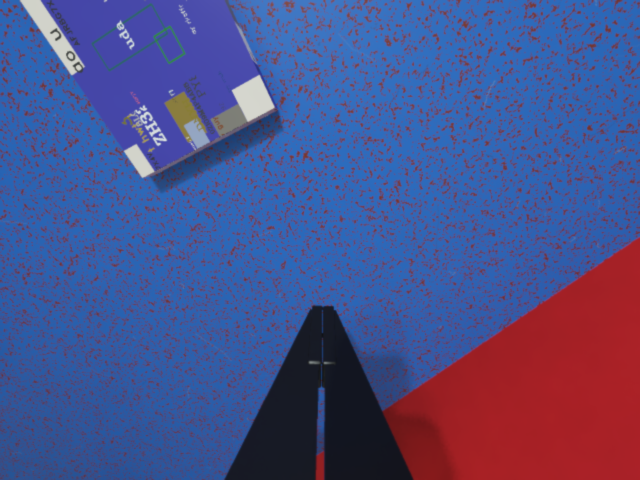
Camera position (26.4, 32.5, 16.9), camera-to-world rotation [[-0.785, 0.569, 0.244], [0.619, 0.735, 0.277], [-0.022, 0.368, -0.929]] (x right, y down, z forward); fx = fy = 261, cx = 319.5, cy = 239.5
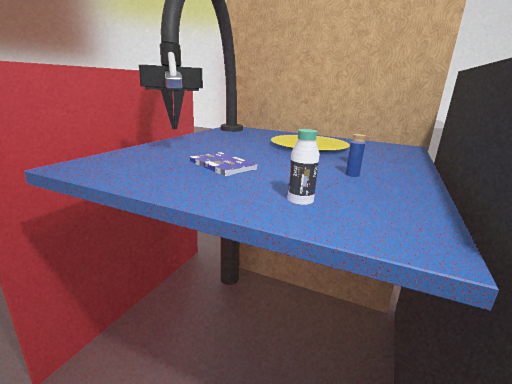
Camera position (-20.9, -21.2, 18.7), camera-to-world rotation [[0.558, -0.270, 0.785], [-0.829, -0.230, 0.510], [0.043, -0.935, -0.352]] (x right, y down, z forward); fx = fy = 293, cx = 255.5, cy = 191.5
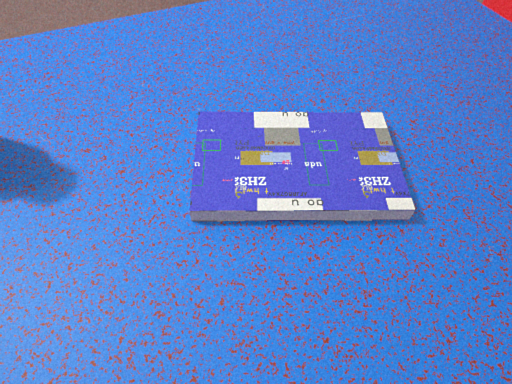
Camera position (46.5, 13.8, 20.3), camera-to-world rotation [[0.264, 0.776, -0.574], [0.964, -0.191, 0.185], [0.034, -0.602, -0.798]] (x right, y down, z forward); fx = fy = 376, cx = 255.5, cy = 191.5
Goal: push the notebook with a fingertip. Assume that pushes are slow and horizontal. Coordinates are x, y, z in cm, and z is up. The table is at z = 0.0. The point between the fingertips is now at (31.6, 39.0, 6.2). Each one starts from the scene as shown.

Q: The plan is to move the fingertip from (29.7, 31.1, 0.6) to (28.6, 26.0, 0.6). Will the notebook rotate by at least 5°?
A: Yes.

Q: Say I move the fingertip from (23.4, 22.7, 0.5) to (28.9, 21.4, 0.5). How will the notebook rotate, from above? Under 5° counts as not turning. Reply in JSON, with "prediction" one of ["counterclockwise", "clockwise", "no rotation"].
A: {"prediction": "counterclockwise"}

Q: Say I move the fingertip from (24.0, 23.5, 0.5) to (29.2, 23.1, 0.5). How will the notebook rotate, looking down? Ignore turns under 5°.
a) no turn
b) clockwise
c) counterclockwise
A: b
